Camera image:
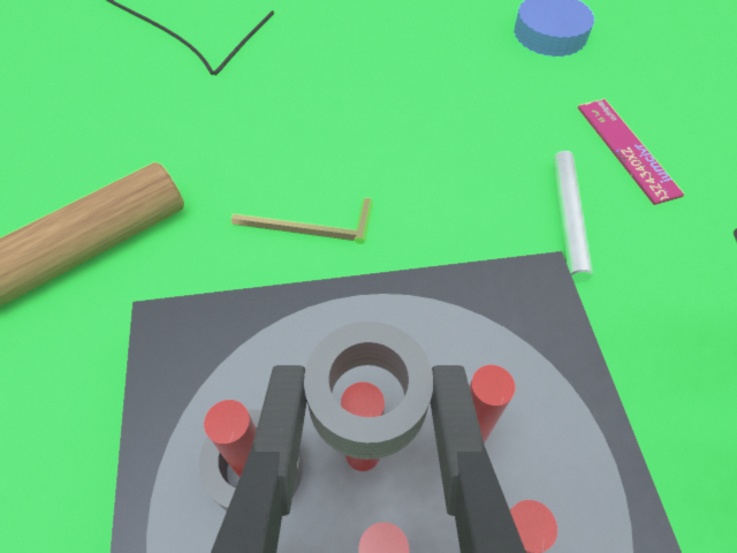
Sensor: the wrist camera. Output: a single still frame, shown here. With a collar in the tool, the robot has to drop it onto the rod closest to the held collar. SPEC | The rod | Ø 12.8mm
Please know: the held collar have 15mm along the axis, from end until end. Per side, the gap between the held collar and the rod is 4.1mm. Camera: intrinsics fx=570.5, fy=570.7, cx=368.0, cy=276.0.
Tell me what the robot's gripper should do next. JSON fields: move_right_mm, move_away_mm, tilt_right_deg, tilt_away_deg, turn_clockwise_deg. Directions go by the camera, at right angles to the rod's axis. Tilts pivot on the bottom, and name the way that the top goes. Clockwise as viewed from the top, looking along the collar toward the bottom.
{"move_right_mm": -1.5, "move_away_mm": 0.0, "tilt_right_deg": 0, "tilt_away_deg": 0, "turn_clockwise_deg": 0}
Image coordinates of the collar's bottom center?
[368, 399]
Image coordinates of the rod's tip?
[362, 402]
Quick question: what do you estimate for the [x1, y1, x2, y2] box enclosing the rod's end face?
[340, 381, 384, 424]
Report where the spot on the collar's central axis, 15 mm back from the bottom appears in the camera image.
[368, 378]
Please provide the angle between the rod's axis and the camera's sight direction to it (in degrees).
20°
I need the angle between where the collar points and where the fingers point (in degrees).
59°
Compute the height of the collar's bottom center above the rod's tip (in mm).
2.7 mm
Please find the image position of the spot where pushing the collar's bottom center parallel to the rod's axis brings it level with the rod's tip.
[367, 402]
